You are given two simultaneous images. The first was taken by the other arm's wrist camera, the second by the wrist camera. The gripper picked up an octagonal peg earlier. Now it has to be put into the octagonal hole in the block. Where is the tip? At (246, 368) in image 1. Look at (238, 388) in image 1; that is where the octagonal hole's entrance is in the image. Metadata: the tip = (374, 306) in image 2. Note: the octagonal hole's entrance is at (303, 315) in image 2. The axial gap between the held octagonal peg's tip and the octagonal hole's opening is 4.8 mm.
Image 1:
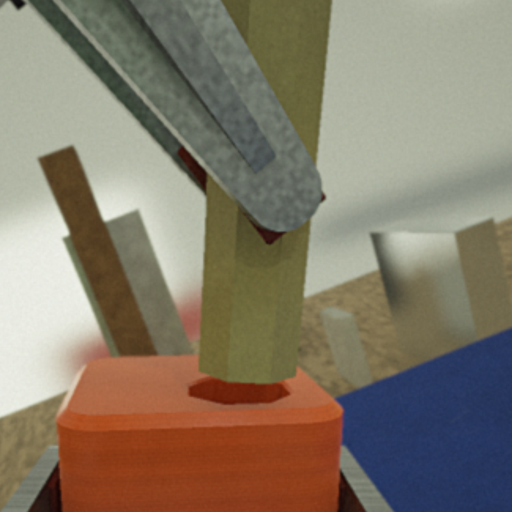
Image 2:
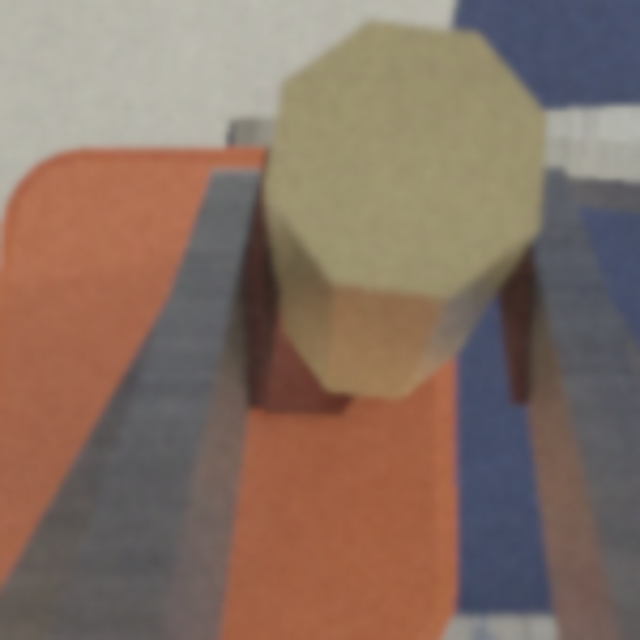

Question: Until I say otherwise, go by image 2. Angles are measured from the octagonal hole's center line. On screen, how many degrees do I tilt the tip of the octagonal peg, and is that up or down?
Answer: 3°, up
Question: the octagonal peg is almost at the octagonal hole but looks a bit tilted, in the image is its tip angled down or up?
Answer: its tip is angled down.
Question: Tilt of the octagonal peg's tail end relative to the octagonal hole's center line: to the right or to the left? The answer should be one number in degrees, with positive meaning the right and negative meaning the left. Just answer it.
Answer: 3
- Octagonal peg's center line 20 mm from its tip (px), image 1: (255, 231)
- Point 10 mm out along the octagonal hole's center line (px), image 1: (239, 327)
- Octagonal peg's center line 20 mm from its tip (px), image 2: (385, 260)
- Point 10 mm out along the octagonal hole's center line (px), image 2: (296, 301)
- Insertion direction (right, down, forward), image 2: [-0.02, 0.34, 0.94]
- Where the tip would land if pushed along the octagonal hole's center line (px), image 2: (375, 313)
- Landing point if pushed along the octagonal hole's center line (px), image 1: (245, 399)
